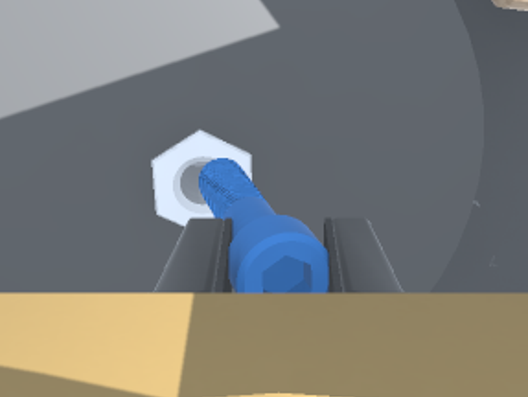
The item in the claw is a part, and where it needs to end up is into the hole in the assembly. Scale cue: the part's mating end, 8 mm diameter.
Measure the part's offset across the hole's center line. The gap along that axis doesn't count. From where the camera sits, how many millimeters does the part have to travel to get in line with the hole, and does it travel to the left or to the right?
3.1 mm, to the left

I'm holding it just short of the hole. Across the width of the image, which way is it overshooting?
To the right.

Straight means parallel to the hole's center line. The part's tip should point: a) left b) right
b

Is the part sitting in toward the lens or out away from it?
in

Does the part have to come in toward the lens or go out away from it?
out
